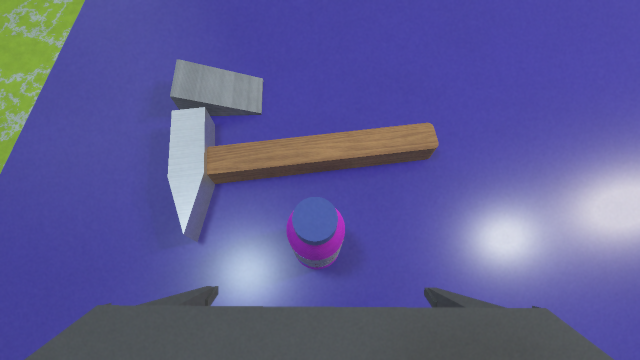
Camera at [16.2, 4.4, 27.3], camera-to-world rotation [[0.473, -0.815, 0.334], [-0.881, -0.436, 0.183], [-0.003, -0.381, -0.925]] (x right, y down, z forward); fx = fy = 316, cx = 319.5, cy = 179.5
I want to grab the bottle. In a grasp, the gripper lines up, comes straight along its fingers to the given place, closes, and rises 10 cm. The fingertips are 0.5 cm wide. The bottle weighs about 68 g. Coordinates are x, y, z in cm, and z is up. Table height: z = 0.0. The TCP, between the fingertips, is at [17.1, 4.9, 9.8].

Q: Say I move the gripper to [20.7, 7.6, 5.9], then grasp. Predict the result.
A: It's held firmly, and lifts cleanly.

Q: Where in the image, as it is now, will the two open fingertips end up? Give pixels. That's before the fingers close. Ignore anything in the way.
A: [233, 224] and [389, 225]

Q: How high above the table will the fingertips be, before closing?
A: 5.9 cm

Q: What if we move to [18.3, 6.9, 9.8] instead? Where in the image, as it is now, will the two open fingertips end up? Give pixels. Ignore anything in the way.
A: [202, 249] and [397, 251]

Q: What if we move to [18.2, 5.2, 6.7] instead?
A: [238, 272] and [410, 273]

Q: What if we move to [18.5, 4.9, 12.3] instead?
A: [220, 257] and [451, 258]

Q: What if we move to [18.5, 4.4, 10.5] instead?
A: [236, 267] and [445, 268]
